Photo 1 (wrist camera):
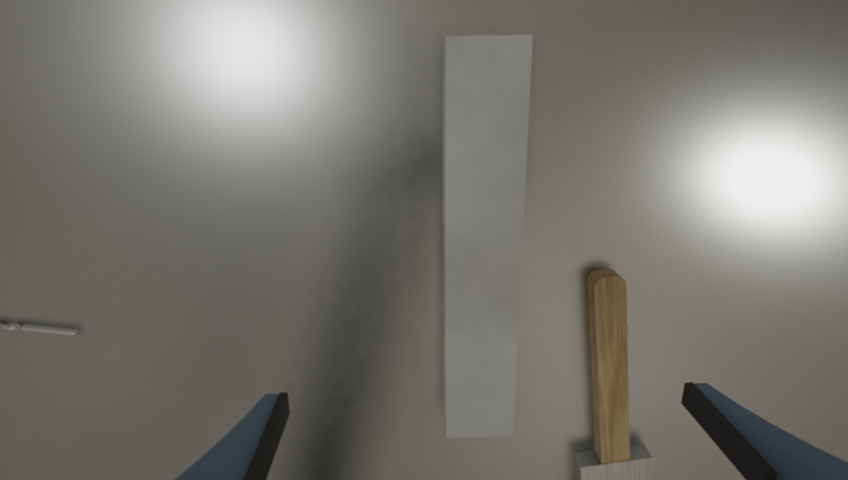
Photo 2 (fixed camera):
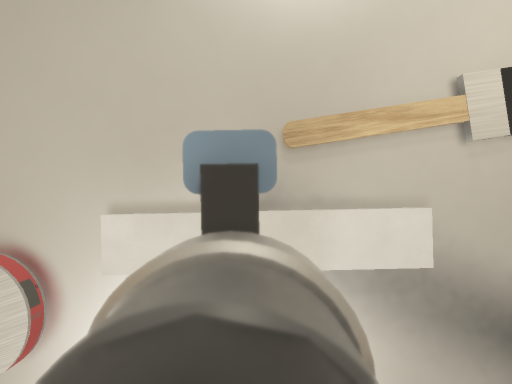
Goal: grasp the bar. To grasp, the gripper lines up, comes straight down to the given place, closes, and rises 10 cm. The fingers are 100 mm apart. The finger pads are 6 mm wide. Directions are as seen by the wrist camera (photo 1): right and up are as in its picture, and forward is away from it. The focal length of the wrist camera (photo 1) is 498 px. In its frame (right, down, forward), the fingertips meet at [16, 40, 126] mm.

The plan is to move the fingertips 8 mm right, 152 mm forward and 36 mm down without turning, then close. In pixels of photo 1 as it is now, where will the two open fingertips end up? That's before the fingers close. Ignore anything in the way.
[377, 378] and [556, 373]

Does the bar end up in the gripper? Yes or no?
No

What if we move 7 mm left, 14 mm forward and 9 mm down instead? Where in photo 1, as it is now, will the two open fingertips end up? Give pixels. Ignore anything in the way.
[277, 418] and [633, 408]
